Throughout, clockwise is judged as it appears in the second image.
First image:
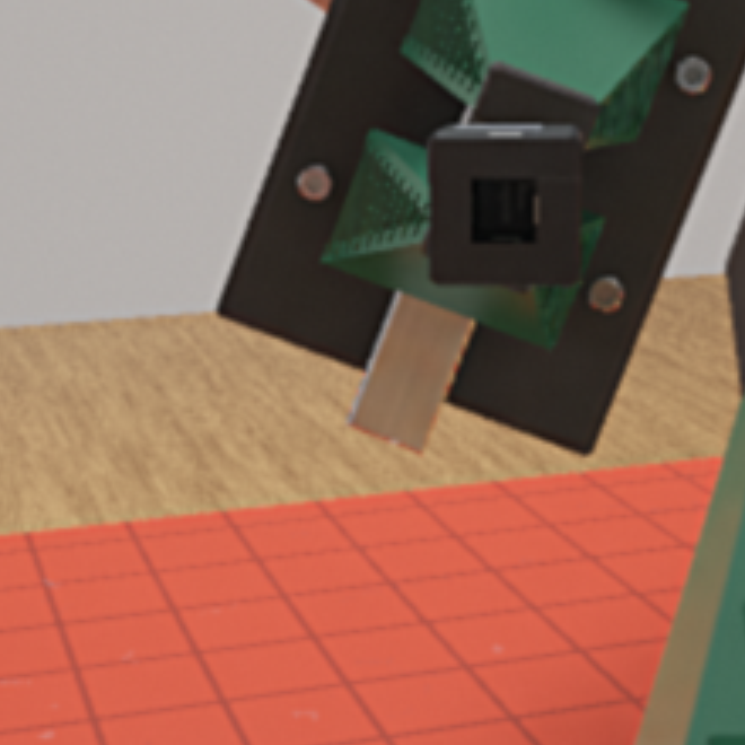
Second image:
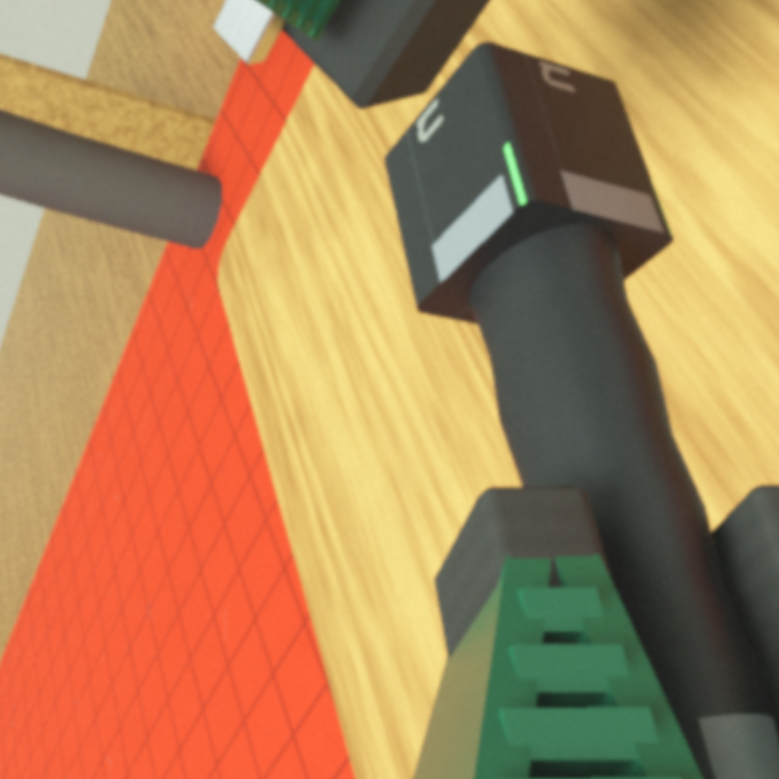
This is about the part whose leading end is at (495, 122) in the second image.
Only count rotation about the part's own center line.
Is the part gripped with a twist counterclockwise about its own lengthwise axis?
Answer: No
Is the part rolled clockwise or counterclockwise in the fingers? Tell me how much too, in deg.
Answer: Clockwise, 21 deg
